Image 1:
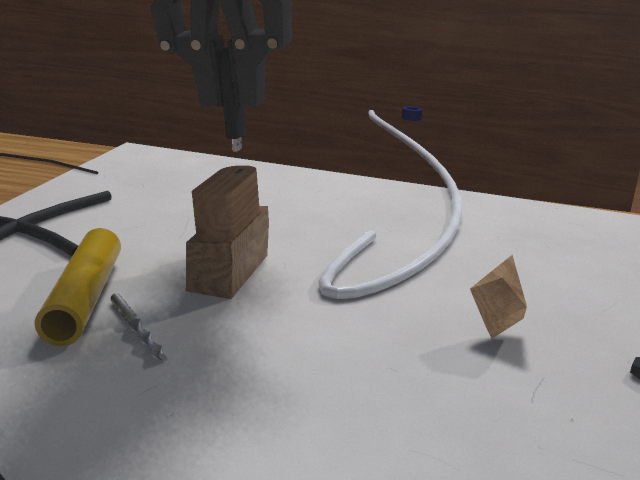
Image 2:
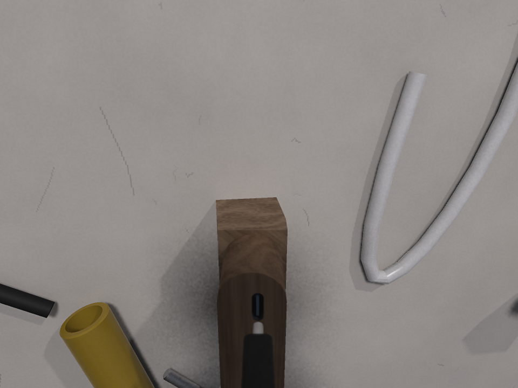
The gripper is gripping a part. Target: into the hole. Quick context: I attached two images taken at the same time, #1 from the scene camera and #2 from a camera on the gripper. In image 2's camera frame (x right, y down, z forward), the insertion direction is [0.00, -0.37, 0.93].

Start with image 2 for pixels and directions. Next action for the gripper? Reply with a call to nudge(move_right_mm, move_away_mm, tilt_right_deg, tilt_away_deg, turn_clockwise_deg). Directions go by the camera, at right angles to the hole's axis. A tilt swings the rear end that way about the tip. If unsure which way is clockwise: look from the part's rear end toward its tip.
nudge(-0.1, -0.2, 0, 0, 0)
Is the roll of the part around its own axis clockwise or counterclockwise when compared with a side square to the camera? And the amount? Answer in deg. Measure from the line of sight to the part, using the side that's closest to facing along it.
0°
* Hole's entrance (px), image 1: (239, 171)
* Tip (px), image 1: (237, 150)
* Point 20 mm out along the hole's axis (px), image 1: (235, 130)
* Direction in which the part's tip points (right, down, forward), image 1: [0.05, 0.94, 0.35]
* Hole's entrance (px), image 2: (257, 307)
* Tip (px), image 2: (258, 335)
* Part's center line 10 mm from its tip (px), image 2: (258, 366)
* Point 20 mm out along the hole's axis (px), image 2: (257, 364)
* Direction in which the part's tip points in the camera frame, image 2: [0.00, -0.37, 0.93]
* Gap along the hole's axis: 11 mm
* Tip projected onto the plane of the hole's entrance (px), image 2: (258, 307)
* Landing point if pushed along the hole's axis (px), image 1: (239, 171)
